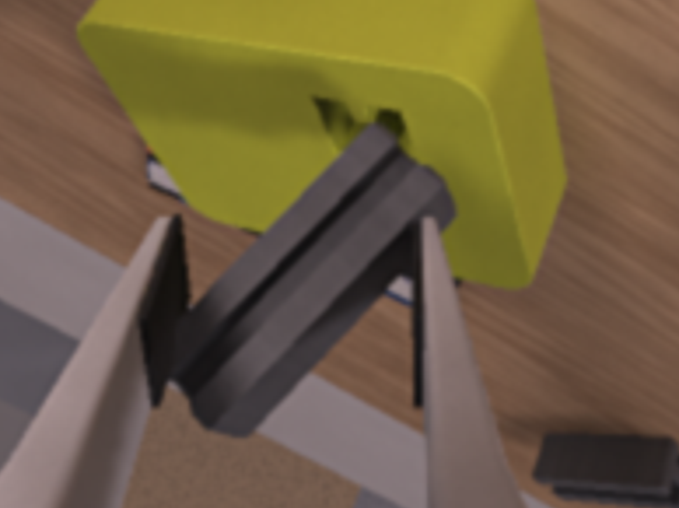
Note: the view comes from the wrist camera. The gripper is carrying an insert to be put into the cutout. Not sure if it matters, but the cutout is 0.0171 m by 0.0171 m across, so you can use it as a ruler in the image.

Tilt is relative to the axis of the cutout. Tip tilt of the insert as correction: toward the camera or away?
As correction, the tip should be tilted 23° away from the camera.
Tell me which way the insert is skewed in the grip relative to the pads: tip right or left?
Right
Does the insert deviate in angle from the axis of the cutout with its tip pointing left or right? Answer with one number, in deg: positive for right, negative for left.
19
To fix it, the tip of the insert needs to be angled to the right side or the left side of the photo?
It needs to be angled to the left side.
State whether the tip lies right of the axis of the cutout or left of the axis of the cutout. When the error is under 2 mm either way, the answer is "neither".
Right
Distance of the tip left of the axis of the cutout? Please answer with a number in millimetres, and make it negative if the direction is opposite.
-10.2
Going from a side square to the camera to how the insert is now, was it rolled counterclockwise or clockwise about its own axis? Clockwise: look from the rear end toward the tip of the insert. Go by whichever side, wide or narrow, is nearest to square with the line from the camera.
Counterclockwise
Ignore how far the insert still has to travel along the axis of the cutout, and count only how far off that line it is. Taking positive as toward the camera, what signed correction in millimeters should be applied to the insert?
-15.1 mm
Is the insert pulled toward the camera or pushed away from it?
pulled
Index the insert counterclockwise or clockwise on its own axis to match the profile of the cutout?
Counterclockwise
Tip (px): [420, 165]
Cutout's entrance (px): [367, 134]
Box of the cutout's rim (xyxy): [314, 98, 418, 170]
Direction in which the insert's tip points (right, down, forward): [0.69, -0.71, 0.14]
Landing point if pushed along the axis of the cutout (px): [441, 118]
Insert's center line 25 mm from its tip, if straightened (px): [359, 300]
